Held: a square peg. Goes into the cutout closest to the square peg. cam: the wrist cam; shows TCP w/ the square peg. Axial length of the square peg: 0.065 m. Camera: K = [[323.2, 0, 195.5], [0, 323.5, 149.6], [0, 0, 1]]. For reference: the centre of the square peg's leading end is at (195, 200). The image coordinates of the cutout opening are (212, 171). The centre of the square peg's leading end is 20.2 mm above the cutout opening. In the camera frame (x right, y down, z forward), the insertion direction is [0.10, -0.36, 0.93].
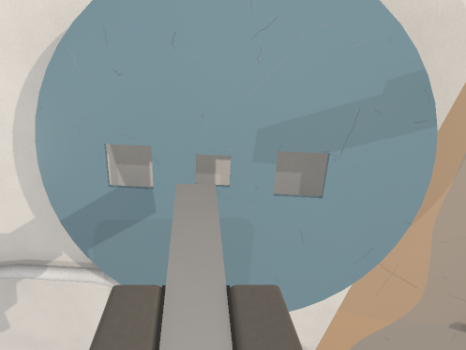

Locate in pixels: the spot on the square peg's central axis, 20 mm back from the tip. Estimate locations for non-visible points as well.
(195, 248)
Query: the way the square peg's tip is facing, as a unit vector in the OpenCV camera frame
[0.00, -0.44, 0.90]
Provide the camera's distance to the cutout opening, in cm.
11.4 cm
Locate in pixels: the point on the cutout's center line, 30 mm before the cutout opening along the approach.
(207, 218)
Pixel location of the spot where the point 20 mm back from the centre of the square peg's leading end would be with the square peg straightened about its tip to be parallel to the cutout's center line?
(187, 242)
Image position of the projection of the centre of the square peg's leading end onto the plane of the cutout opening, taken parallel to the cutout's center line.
(201, 171)
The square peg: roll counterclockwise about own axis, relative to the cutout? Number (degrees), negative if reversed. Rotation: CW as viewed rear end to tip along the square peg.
0
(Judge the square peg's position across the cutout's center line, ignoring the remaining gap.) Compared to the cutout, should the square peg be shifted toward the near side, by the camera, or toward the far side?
Toward the near side, 1 mm.
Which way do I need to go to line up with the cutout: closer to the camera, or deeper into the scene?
Closer to the camera.
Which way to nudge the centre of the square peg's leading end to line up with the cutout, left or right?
Right
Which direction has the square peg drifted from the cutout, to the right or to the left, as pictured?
It has drifted to the left.
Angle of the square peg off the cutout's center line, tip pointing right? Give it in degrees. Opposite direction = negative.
-6
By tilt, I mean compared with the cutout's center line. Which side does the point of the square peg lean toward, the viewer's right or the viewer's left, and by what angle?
The viewer's left, 6°
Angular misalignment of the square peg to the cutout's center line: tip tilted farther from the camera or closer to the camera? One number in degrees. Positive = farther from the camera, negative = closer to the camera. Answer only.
-4
